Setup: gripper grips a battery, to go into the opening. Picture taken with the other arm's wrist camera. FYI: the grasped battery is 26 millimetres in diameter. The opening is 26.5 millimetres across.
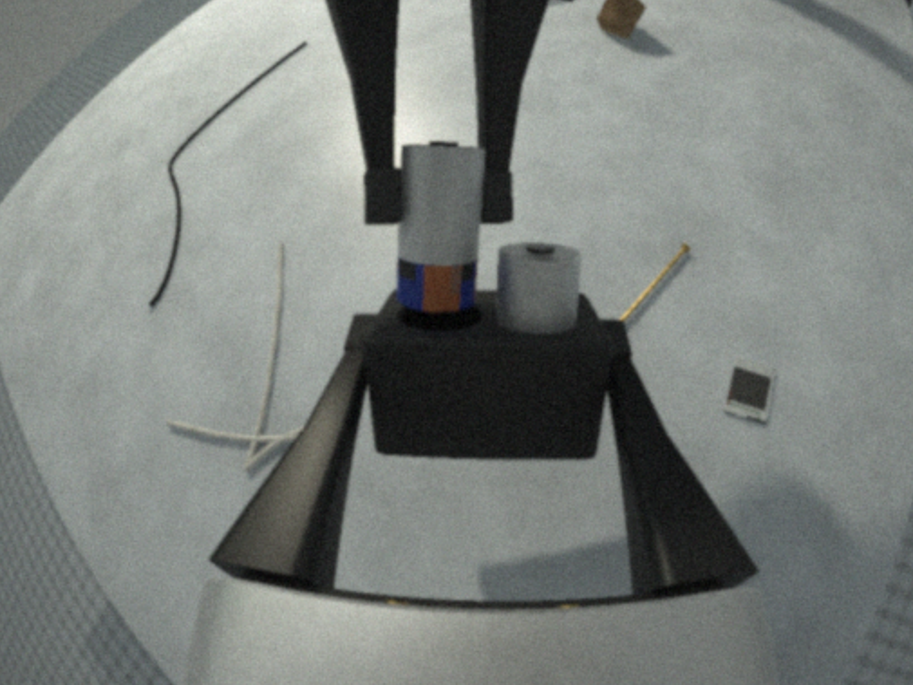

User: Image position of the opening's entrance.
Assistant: (440, 313)

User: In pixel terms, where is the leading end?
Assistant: (436, 299)

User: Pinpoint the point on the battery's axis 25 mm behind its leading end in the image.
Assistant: (439, 224)

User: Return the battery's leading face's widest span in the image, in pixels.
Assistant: 78

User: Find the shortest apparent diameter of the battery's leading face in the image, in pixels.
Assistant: 26

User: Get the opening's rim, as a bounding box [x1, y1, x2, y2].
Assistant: [400, 300, 481, 329]

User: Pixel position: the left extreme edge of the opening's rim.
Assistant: (400, 314)

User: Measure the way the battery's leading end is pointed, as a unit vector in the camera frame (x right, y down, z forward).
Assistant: [-0.07, 0.95, 0.31]

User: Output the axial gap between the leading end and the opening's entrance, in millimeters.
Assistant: 3

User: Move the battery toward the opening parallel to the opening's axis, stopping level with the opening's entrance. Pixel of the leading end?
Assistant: (436, 308)

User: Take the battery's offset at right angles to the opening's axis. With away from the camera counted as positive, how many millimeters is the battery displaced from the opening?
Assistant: 5 mm

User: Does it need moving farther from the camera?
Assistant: No.

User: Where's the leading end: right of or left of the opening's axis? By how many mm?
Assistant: 2 mm left

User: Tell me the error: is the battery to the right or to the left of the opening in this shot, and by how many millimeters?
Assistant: To the left, 2 millimeters

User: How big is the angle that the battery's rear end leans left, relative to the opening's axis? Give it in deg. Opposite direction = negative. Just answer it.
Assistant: -2.6
